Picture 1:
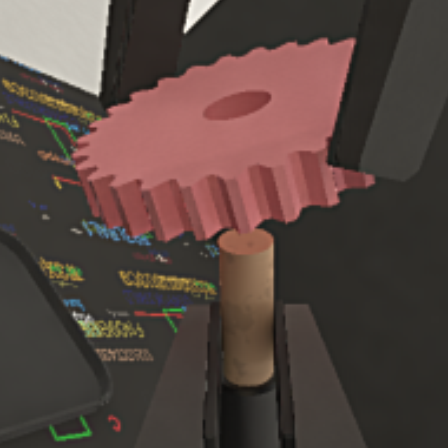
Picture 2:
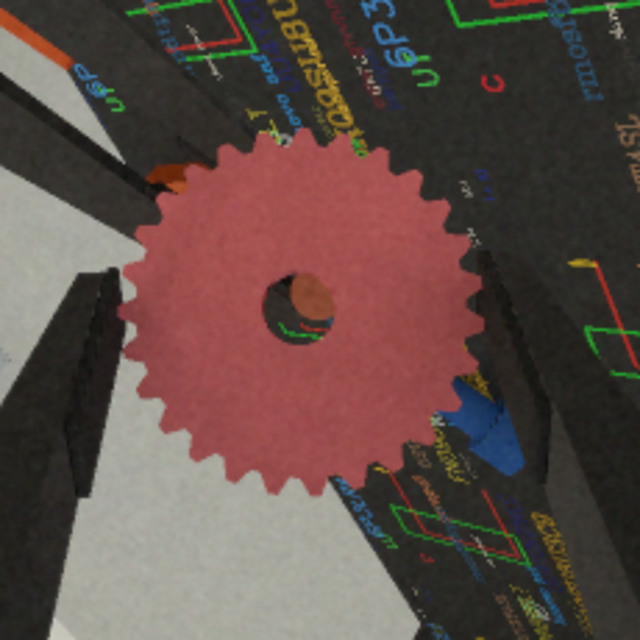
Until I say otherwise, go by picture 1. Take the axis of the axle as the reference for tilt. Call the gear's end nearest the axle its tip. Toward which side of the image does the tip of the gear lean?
Right
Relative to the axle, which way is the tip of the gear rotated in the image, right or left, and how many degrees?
Right, 13 degrees
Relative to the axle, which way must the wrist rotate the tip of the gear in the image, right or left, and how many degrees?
Left, 13 degrees
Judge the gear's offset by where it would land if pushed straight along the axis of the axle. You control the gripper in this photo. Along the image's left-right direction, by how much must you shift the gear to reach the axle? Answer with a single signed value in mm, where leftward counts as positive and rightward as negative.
+0.8 mm
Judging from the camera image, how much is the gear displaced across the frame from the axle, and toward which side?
0.8 mm toward the right
